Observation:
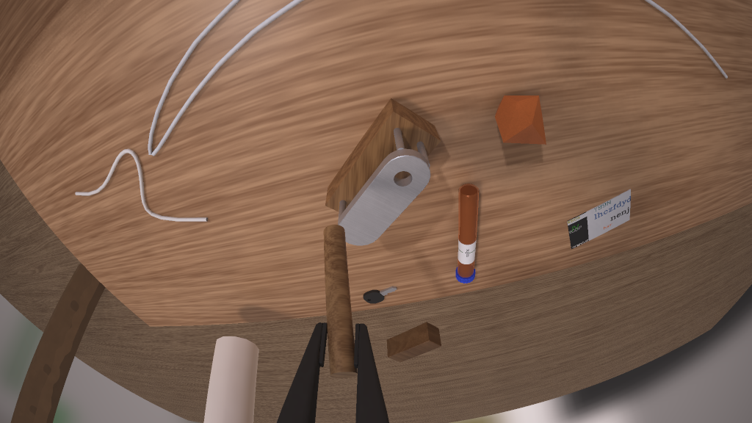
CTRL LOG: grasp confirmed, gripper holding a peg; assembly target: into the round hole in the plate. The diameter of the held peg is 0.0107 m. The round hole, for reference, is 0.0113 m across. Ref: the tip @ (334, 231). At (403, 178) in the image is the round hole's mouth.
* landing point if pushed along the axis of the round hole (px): (339, 180)
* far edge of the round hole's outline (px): (402, 186)
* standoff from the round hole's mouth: 43 mm
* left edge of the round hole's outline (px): (393, 179)
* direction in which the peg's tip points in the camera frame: [-0.12, -0.74, 0.66]

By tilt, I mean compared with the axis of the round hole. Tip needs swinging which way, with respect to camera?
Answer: Away from the camera.

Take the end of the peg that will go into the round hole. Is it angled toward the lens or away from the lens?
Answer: Toward the lens
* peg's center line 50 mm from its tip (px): (339, 325)

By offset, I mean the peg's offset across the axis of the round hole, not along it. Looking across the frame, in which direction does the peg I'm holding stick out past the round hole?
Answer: To the left.
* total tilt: 8°
